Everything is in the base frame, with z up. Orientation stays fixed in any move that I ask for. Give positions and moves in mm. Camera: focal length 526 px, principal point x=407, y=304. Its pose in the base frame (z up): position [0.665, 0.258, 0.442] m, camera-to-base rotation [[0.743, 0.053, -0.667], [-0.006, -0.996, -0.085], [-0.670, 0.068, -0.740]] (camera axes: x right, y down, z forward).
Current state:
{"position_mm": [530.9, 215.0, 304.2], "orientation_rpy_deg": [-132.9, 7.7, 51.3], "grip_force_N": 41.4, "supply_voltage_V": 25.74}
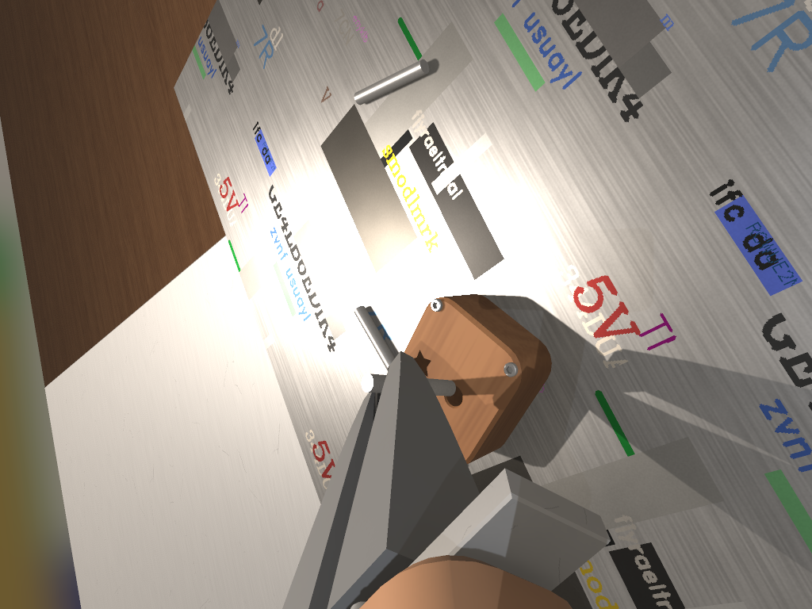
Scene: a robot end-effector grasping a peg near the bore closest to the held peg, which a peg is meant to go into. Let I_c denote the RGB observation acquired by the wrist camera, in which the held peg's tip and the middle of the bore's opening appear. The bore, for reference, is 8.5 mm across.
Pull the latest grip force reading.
41.4 N
